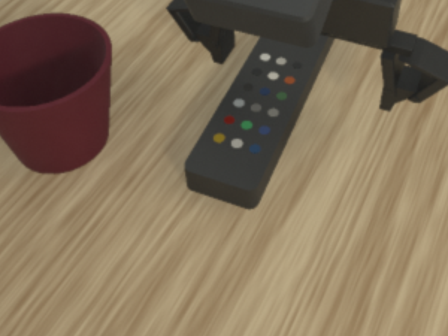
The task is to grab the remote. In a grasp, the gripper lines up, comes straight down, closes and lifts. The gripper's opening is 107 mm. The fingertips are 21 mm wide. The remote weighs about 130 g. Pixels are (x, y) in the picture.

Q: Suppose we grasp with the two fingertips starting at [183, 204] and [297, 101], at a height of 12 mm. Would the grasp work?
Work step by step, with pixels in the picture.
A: Way in: a finger hits the remote at [300, 96].
Answer: No.
